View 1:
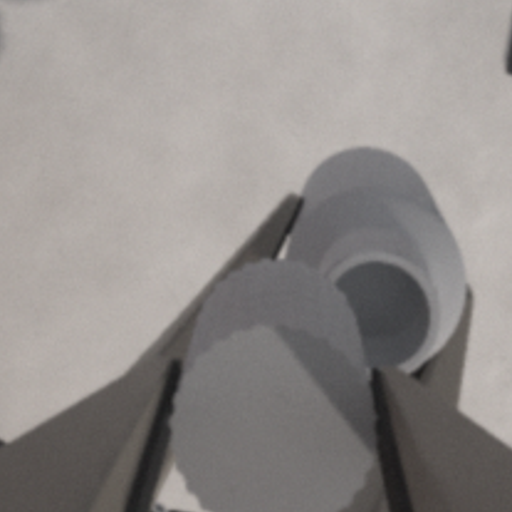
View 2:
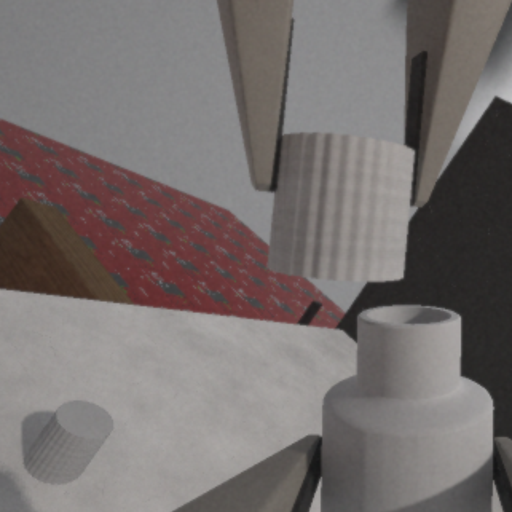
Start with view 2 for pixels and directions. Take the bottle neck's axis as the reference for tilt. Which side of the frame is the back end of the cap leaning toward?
Right
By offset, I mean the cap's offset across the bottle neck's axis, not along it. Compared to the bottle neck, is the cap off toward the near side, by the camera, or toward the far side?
Toward the near side, 7.5 mm.
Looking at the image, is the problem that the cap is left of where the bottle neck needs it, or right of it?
It's left of it.
